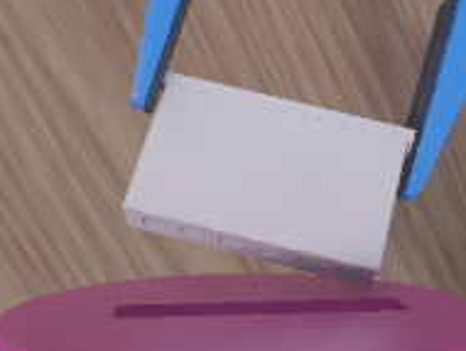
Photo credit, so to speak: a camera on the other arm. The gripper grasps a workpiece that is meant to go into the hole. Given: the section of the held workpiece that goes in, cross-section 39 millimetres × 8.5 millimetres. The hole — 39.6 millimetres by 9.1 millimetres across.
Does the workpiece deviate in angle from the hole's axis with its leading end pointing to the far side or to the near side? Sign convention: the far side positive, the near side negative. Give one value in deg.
-28
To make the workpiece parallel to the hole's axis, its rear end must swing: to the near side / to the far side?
Near side
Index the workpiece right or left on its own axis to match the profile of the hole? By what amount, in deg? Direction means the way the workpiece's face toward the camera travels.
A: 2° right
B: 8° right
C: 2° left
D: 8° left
B
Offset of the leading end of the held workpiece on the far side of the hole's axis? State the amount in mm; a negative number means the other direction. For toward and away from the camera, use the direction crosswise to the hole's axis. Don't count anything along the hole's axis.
13
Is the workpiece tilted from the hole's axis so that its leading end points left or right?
Left
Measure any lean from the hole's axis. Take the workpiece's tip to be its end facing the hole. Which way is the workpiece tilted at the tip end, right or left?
Left
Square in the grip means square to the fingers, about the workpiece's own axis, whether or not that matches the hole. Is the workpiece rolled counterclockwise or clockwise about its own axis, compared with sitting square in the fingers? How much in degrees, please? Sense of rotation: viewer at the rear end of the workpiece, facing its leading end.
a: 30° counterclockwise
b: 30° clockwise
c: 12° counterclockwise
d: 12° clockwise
d
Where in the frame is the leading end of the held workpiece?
[248, 247]
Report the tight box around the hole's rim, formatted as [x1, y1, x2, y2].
[111, 297, 412, 318]
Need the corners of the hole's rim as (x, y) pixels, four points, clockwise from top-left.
[115, 305], [394, 297], [412, 310], [111, 318]
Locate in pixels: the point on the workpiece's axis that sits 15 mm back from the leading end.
[273, 160]
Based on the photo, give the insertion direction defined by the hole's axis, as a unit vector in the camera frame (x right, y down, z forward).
[0.01, 1.00, 0.04]
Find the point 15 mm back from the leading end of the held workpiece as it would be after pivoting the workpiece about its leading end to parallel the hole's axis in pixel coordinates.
[247, 147]
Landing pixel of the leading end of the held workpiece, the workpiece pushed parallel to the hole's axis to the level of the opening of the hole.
[248, 291]
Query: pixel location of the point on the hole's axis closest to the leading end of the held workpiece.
[259, 259]
